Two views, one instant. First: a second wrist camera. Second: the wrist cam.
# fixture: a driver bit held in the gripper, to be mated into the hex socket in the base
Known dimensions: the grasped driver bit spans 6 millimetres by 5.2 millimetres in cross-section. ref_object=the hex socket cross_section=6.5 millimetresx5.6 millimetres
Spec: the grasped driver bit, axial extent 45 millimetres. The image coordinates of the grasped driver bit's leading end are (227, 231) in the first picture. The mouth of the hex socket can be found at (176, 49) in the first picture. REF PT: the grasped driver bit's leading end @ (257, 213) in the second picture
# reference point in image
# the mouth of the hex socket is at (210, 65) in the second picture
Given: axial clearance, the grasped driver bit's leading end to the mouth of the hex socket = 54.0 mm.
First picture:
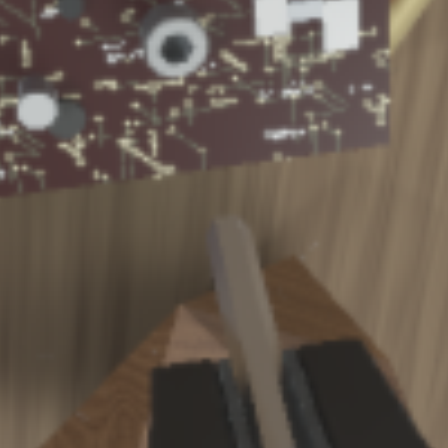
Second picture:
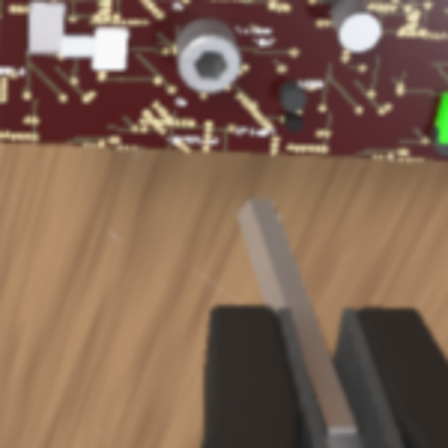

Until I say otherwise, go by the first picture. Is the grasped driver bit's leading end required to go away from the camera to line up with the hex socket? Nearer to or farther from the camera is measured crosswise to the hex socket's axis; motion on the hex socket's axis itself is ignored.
No
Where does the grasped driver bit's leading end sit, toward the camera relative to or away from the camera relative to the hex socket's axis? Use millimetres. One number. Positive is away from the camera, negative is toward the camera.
3
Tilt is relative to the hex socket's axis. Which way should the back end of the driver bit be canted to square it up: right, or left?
It should be canted right.
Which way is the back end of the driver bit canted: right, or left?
It's canted left.
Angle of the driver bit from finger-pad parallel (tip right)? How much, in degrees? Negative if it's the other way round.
2.3
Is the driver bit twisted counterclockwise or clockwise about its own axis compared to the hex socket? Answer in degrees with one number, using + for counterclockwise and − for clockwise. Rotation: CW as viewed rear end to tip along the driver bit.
1.7
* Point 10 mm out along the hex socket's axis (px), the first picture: (183, 73)
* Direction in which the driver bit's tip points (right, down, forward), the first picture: [0.04, -0.51, 0.86]
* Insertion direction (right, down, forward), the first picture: [0.00, -0.50, 0.87]
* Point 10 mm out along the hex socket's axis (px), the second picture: (217, 90)
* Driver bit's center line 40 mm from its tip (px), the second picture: (327, 413)
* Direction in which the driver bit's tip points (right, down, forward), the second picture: [-0.04, -0.49, 0.87]
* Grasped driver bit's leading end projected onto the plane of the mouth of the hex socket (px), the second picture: (213, 48)
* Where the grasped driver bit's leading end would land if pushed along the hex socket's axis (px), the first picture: (177, 66)
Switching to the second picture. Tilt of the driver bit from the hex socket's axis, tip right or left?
Left
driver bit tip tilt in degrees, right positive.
-2.3
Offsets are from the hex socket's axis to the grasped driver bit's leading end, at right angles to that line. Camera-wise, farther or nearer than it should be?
Nearer
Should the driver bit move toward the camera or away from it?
away
